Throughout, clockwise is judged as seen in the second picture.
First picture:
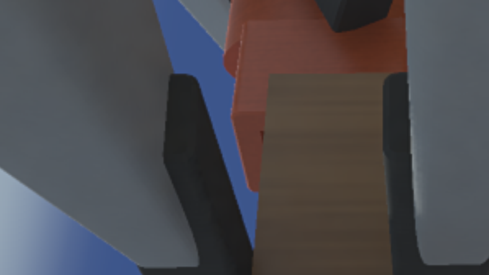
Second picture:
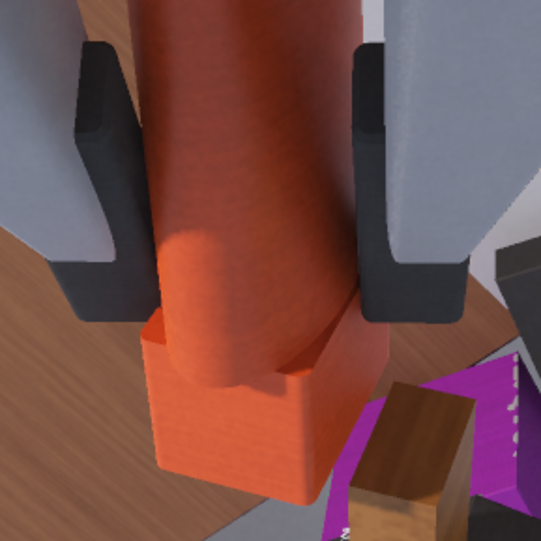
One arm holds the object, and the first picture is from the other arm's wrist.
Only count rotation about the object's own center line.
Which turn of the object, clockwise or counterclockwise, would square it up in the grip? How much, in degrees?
19 degrees counterclockwise
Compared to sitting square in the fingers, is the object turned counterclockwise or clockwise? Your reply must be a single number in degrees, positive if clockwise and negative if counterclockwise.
19
